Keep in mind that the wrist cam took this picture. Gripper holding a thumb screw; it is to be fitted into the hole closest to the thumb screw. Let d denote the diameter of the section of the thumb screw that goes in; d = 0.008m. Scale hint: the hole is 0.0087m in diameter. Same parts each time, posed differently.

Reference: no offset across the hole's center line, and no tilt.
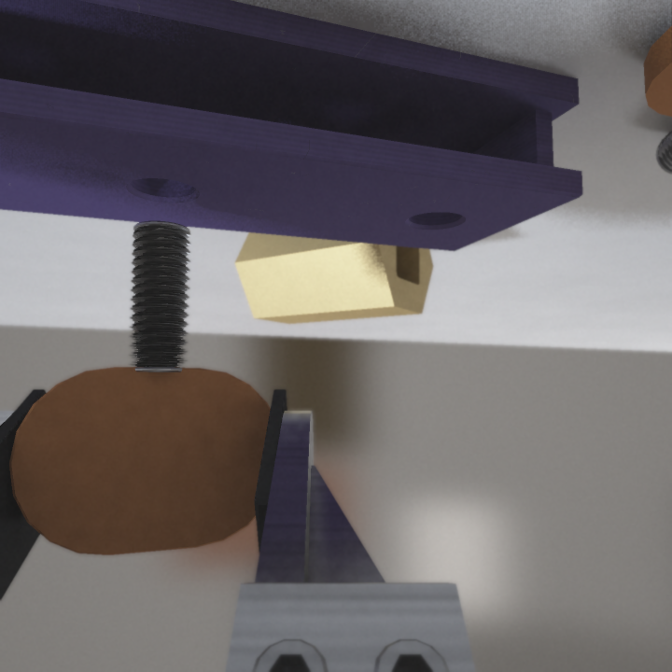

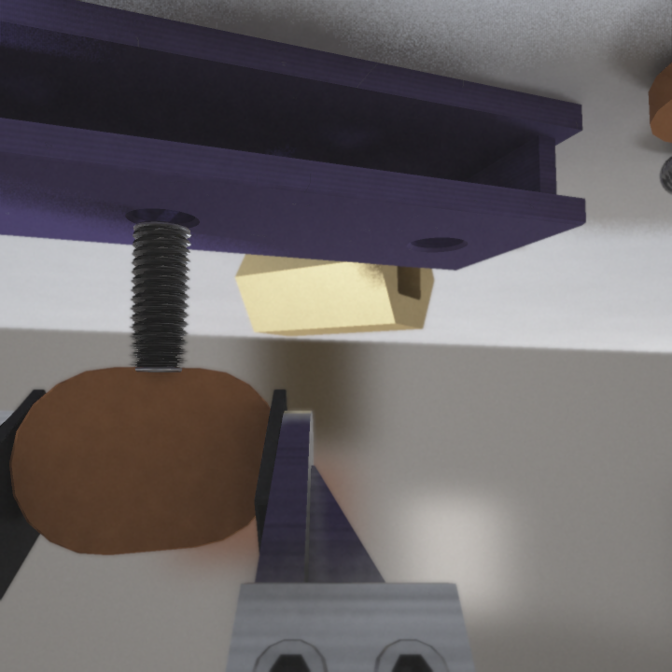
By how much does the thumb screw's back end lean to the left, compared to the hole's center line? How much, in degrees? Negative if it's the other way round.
0
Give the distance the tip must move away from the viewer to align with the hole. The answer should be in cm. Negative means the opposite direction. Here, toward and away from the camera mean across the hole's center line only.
0.0
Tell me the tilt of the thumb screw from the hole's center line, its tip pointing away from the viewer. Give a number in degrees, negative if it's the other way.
0

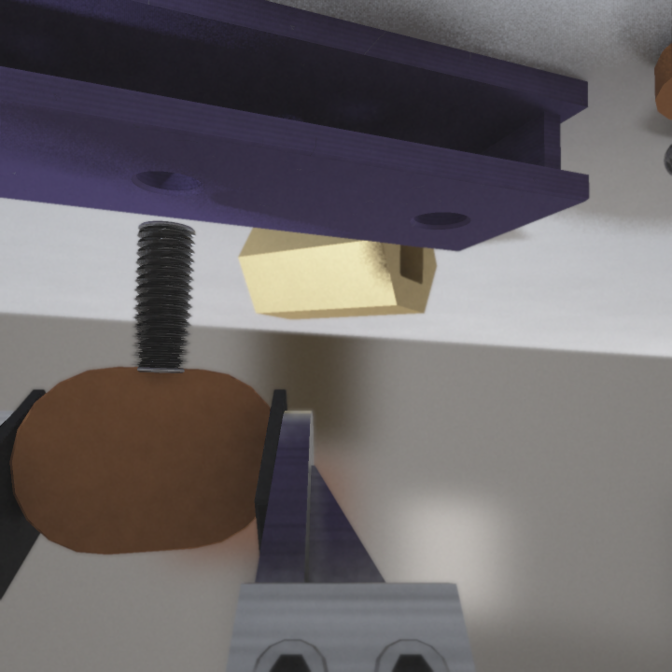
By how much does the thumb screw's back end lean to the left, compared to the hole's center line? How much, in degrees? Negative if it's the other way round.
0
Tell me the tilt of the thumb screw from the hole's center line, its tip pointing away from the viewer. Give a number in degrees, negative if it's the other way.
0

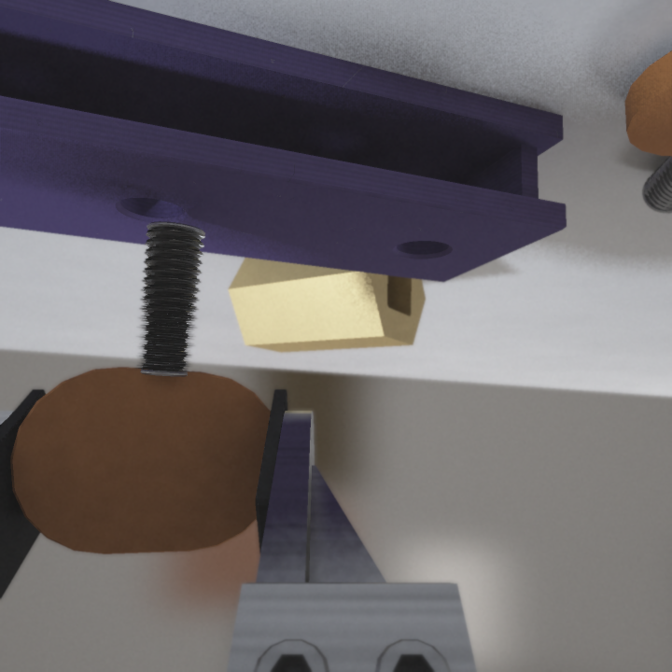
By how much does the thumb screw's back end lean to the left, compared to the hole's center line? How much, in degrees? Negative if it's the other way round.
1
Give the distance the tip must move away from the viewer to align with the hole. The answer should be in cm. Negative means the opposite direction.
0.4
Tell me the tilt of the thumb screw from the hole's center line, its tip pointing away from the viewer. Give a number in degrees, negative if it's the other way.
-7

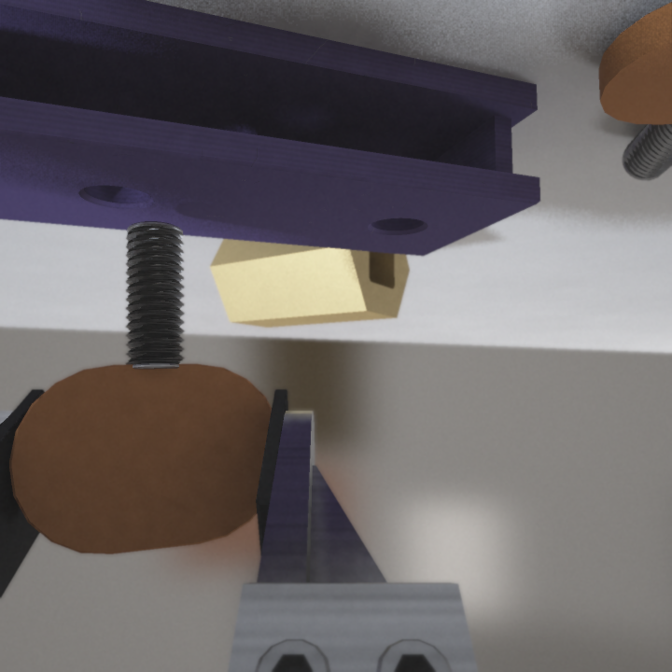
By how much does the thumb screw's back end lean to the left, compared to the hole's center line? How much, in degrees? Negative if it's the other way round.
-2
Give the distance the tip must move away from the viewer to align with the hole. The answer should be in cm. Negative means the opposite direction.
0.0
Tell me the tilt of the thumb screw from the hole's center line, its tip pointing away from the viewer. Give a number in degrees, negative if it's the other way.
4

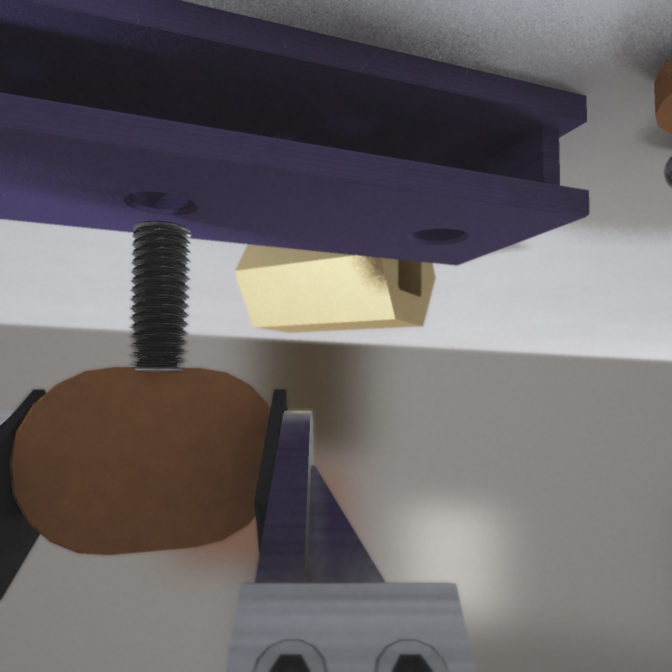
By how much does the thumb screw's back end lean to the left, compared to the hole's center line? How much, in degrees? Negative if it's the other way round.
-1
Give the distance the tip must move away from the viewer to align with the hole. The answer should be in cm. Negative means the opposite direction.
-0.1
